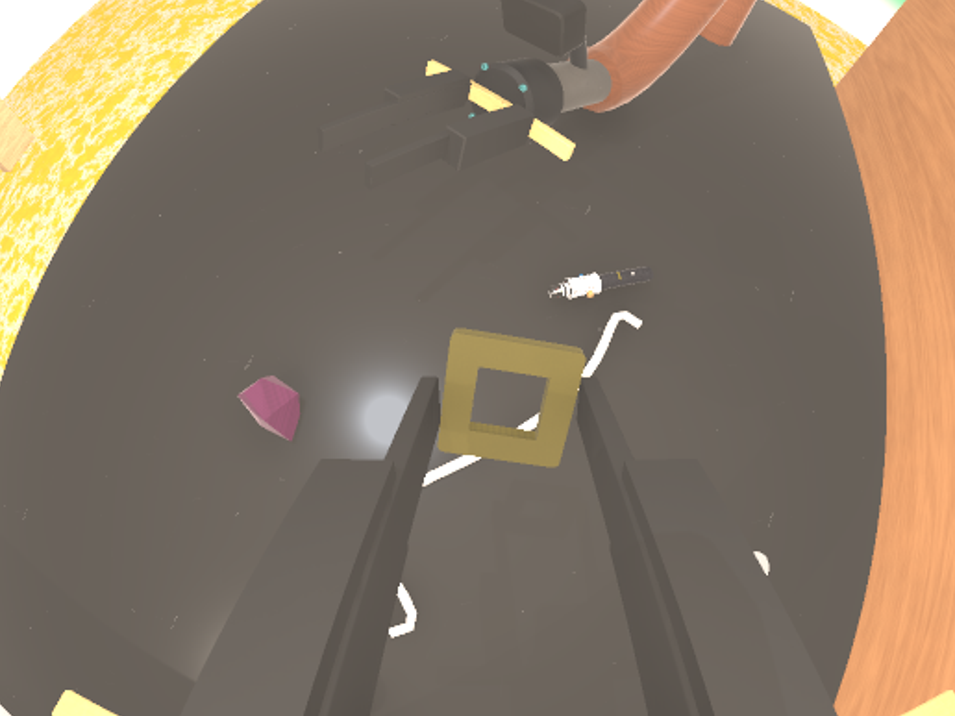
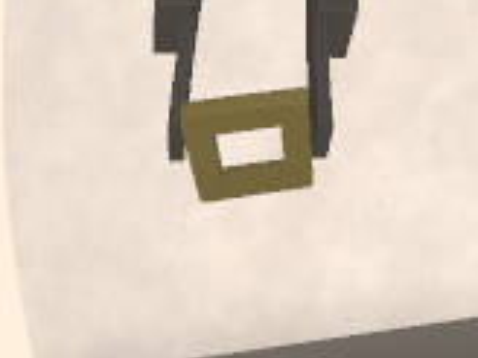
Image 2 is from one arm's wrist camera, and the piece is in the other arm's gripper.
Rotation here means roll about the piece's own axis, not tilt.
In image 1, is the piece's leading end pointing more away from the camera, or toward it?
away
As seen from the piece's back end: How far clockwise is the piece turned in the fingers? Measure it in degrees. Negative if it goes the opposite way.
9.7
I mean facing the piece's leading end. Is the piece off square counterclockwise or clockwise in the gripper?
counterclockwise
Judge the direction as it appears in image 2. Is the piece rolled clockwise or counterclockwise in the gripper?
counterclockwise
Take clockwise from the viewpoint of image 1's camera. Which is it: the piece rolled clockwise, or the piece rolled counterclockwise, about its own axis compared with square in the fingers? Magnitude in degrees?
9.7° clockwise
